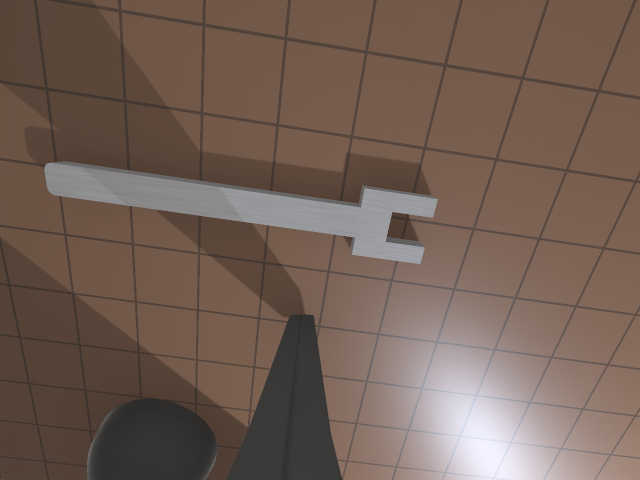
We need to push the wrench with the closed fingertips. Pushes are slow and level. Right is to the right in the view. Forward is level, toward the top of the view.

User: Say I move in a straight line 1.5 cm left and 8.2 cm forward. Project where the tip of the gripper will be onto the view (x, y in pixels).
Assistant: (263, 161)

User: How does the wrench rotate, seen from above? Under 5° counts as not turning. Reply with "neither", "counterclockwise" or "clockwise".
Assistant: counterclockwise
